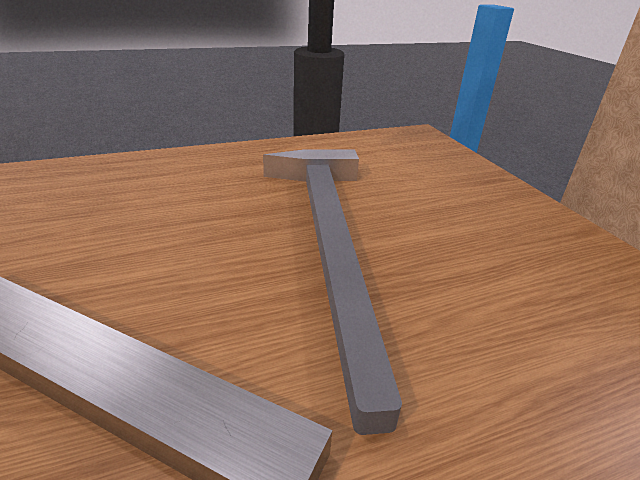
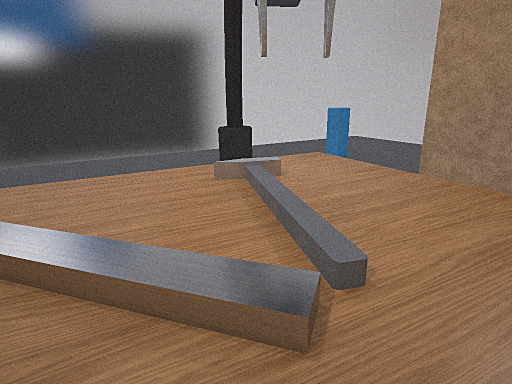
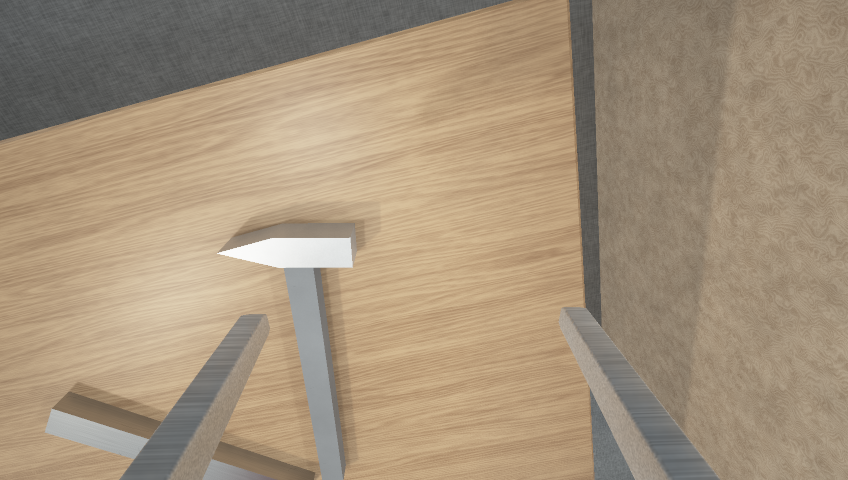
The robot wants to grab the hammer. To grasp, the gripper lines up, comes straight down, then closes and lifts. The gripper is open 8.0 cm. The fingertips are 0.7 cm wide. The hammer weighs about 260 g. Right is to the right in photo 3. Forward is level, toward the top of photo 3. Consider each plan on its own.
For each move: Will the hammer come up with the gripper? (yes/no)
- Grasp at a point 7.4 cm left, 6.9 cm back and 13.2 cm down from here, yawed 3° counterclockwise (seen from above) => yes
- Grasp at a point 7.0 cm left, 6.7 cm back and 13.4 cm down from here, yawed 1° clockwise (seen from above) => yes
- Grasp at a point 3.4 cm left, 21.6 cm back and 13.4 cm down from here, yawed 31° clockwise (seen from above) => no
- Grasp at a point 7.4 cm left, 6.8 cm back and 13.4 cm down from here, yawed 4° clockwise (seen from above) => yes
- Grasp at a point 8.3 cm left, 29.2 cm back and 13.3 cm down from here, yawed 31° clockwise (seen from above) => no
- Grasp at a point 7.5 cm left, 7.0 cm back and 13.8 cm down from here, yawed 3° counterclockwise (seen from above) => yes
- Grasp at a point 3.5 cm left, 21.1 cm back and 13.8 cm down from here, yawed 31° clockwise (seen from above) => no
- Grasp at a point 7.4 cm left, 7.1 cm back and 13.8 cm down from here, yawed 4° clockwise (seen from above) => yes
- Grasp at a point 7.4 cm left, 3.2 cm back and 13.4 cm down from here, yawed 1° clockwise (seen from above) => no
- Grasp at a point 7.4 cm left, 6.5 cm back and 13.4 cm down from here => yes
